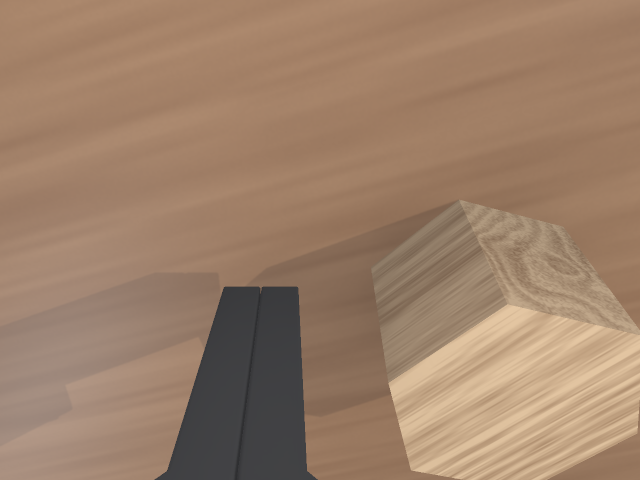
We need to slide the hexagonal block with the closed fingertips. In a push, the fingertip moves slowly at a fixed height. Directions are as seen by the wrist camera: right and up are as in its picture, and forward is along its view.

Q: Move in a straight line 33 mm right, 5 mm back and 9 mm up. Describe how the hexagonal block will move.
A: It slides, and turns clockwise by about 25° (seen from above).

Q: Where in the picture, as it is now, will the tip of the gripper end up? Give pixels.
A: (436, 276)

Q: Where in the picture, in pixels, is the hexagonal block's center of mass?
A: (491, 342)

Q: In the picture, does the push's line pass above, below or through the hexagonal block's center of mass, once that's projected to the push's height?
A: Above it
